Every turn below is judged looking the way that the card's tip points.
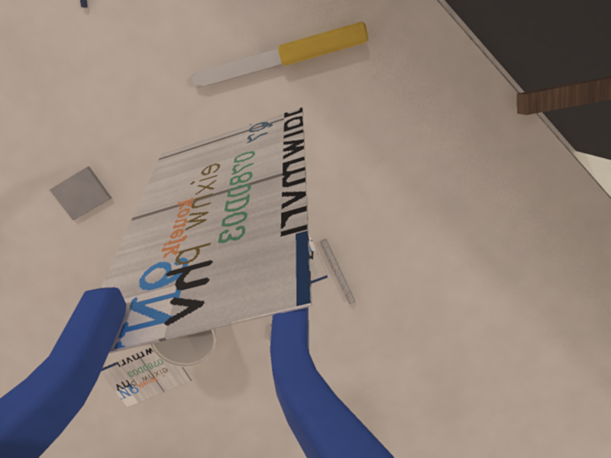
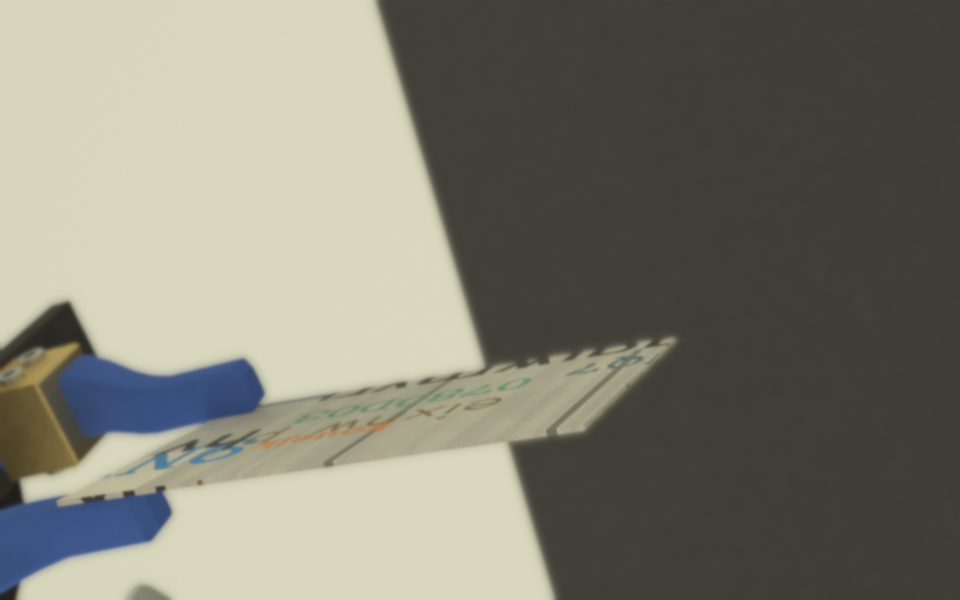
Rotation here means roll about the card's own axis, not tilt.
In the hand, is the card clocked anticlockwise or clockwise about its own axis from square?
anticlockwise

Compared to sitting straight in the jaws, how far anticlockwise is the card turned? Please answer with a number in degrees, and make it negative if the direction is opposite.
15

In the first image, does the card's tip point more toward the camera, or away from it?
away
